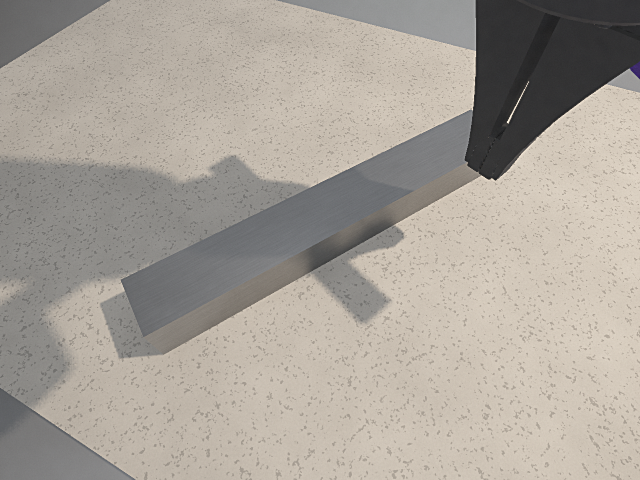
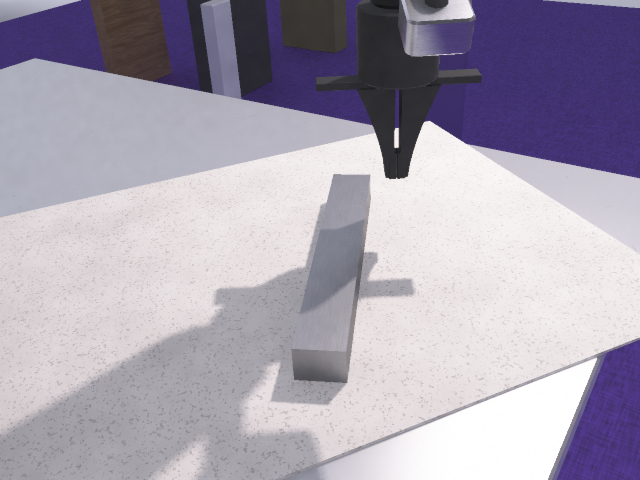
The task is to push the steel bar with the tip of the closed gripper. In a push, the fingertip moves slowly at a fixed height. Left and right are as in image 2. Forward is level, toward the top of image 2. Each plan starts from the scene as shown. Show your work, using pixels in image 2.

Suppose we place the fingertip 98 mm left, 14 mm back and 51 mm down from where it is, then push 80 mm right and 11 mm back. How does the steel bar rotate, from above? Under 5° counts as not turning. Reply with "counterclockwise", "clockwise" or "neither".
Center of mass: [339, 259]
Path: [283, 240] to [376, 243]
Looking along the push, its line passes 30 mm left of the center of mass.
Pushing on the left turns it clockwise.
Answer: clockwise

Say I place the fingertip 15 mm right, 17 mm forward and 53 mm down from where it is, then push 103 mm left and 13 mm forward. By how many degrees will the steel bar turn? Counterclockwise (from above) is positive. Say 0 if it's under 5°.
Center of mass: [339, 259]
Path: [410, 218] to [296, 215]
Looking along the push, its line passes 75 mm right of the center of mass.
Pushing on the right turns it counterclockwise.
Answer: 30
